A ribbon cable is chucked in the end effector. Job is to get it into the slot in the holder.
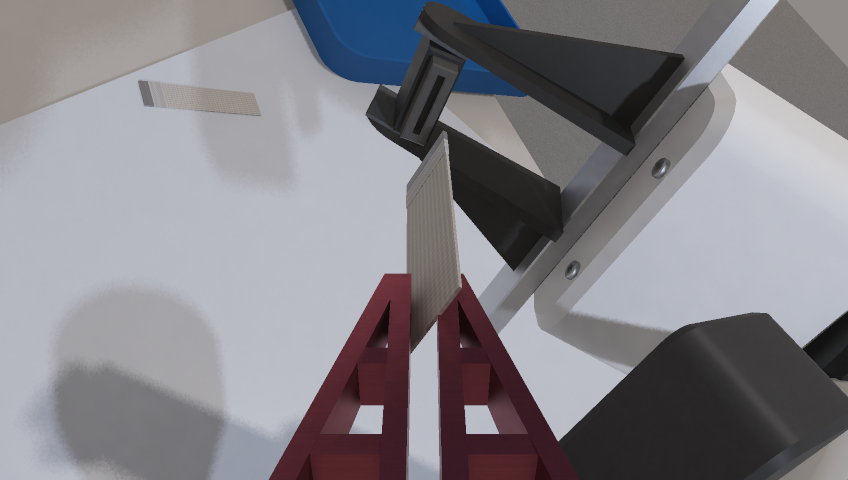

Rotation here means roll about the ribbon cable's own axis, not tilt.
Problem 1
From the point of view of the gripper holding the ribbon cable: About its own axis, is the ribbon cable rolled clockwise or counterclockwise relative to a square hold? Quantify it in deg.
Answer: Clockwise, 31.4°
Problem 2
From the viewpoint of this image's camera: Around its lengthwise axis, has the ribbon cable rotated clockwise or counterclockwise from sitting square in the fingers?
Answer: Clockwise
